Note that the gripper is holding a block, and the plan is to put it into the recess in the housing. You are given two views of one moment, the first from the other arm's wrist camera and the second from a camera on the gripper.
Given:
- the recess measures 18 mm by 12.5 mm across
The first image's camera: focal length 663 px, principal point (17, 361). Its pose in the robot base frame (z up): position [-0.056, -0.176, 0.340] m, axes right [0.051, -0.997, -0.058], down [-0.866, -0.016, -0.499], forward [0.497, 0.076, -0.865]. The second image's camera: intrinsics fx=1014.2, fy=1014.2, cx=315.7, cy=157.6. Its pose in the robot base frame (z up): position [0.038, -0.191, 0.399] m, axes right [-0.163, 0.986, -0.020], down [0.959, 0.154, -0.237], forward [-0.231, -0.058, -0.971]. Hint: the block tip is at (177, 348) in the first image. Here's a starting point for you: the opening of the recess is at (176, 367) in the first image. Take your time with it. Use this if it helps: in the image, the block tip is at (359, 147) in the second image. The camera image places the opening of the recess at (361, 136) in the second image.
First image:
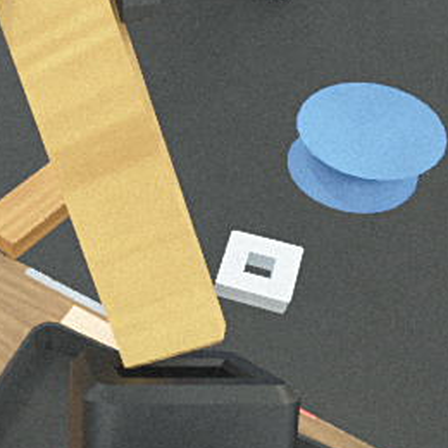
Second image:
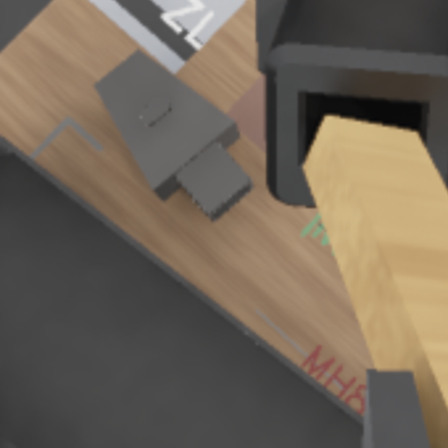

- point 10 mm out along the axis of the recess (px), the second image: (354, 173)

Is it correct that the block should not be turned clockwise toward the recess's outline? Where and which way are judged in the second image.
Yes

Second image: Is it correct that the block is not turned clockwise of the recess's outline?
No
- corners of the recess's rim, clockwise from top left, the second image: (304, 97), (422, 107), (416, 174), (303, 164)

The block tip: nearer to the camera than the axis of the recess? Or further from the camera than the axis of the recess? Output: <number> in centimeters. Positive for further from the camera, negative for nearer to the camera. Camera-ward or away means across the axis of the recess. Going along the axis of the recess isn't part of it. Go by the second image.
0.01
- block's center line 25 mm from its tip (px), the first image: (124, 198)
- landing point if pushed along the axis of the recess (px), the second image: (361, 137)
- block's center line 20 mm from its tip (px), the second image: (396, 232)
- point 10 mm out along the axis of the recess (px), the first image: (179, 305)
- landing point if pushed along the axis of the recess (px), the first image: (176, 367)
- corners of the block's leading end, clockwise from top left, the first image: (139, 354), (223, 329), (220, 342), (130, 368)
